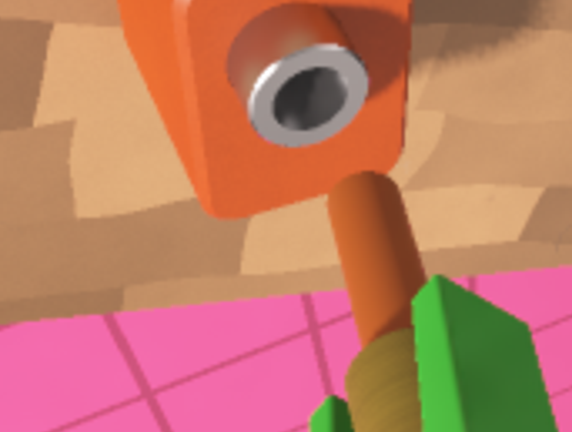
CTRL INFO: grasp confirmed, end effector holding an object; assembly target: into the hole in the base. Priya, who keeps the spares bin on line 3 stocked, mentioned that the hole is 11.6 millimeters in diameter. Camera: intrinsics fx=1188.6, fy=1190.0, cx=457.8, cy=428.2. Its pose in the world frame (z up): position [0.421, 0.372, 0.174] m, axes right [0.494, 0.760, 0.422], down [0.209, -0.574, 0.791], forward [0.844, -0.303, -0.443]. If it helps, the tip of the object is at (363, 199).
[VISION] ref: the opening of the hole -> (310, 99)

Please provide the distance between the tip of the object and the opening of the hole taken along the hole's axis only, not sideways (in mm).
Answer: 20.5 mm

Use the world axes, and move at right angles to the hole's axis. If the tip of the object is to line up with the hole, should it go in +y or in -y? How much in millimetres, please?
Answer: 0.0 mm

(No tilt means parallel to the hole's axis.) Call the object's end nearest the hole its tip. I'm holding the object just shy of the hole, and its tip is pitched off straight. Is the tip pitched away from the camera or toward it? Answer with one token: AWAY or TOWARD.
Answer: AWAY

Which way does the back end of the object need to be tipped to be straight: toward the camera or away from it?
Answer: The back end needs to be tipped away from the camera.

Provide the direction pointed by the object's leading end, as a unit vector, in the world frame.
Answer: [0.24, 0.08, -0.97]

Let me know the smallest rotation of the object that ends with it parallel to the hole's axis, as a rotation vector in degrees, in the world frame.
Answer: [-5, 14, 0]

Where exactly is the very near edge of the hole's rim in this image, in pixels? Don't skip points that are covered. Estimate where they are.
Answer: (296, 73)

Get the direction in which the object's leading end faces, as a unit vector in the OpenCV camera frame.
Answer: [-0.23, -0.76, 0.61]

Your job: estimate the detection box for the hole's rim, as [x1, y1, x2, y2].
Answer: [272, 67, 347, 130]

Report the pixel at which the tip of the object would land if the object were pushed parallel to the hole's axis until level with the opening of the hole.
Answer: (308, 98)

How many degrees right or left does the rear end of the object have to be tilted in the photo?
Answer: 8.8° right.
